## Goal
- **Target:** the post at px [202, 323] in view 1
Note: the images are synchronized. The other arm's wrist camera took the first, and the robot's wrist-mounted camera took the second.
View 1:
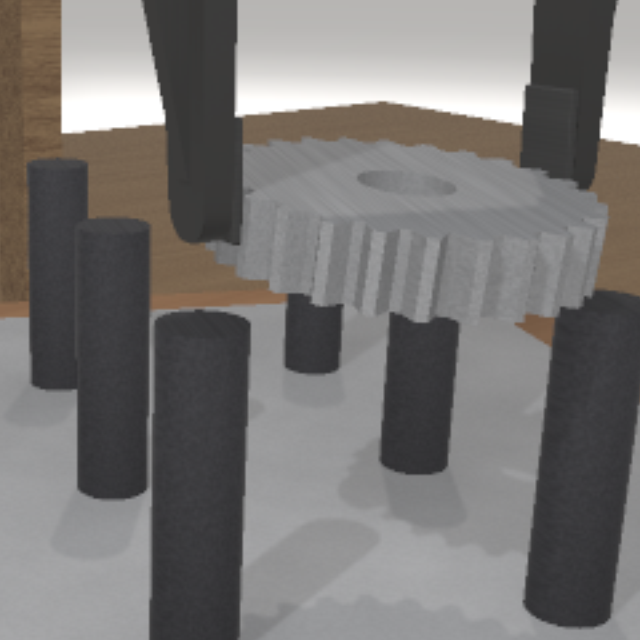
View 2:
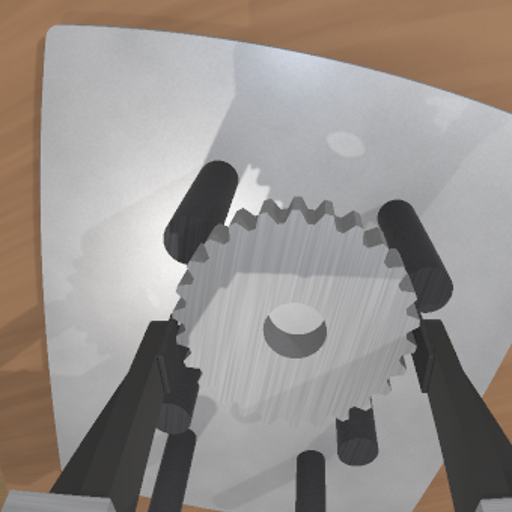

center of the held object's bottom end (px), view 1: [395, 257]
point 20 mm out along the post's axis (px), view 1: [206, 166]
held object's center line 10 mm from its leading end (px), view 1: [406, 185]
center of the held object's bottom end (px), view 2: [297, 308]
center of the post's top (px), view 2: [428, 290]
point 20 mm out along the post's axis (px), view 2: [447, 339]
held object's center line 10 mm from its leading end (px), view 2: [295, 330]
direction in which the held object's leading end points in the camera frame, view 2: [0.11, -0.54, 0.83]
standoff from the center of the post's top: 4.9 mm
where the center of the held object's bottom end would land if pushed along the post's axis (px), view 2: [297, 297]
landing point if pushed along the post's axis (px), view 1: [392, 292]
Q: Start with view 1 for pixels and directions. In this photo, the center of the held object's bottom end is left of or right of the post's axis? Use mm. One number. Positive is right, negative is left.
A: 24.7
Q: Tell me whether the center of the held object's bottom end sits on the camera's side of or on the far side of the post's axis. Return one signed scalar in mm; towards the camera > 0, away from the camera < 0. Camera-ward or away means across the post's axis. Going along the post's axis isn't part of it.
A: -18.7
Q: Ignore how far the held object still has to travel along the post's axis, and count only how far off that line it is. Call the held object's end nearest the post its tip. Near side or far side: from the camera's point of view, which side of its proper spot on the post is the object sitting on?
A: Far side
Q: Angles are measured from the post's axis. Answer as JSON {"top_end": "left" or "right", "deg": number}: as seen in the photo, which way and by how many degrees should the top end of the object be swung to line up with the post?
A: {"top_end": "left", "deg": 4.1}
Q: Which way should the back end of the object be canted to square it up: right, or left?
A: It should be canted left.
